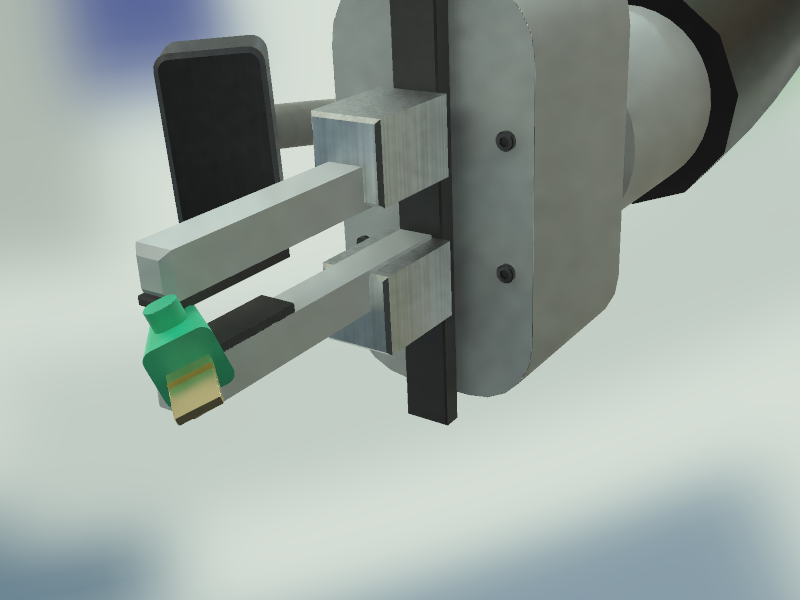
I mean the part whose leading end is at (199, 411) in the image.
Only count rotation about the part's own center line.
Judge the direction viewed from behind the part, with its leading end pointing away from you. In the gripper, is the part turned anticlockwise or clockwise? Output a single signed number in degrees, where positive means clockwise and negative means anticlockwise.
20
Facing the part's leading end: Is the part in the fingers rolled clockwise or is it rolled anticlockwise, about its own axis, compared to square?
anticlockwise
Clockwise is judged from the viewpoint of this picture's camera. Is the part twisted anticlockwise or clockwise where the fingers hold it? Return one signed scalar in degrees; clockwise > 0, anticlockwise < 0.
-20
